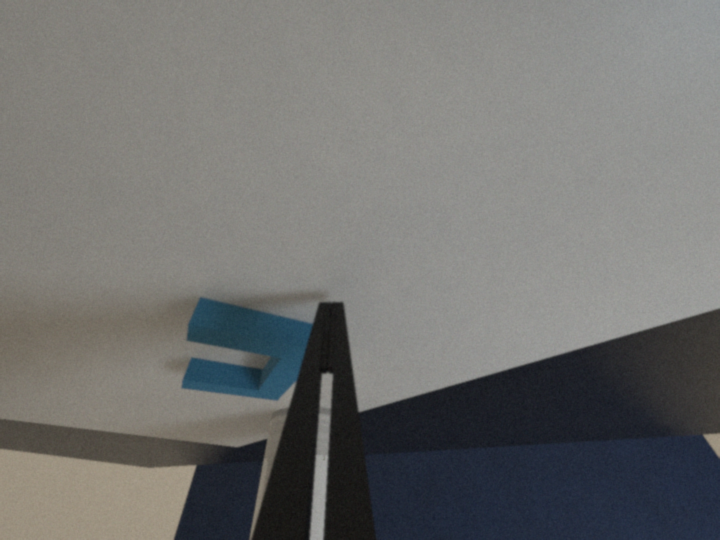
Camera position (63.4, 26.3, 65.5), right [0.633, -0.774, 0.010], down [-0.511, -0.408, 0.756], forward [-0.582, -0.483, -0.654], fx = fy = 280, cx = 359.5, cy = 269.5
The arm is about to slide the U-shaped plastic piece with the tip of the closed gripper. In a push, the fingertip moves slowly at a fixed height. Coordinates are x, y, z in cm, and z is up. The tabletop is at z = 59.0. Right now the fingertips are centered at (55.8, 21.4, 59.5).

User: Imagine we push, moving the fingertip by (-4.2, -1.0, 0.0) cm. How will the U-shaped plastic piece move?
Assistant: It slides, and turns clockwise by about 5° (seen from above).

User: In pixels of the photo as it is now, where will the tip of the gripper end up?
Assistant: (298, 349)
